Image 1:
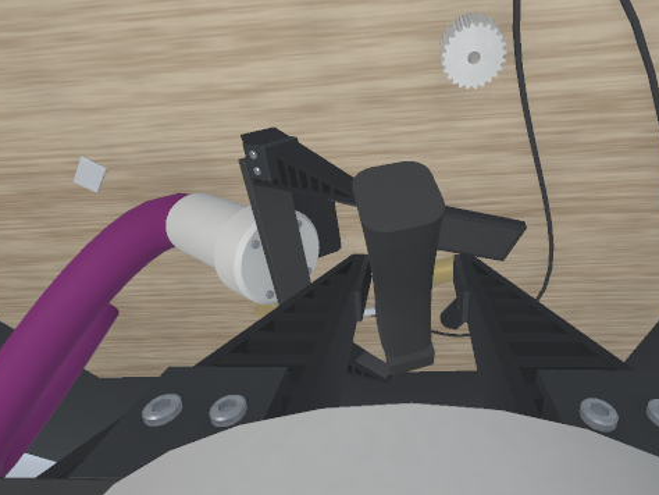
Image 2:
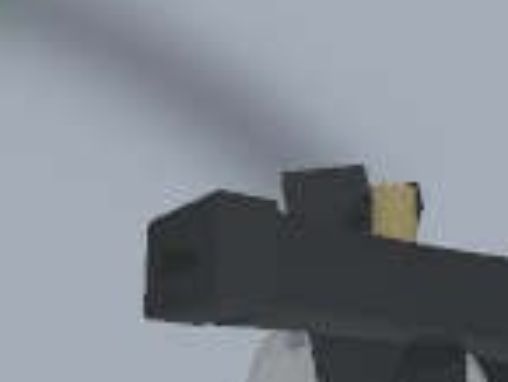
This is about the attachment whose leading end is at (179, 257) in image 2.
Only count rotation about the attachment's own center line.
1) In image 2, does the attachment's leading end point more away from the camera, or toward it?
Toward
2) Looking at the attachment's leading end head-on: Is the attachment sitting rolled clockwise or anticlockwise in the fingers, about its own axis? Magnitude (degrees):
16° clockwise
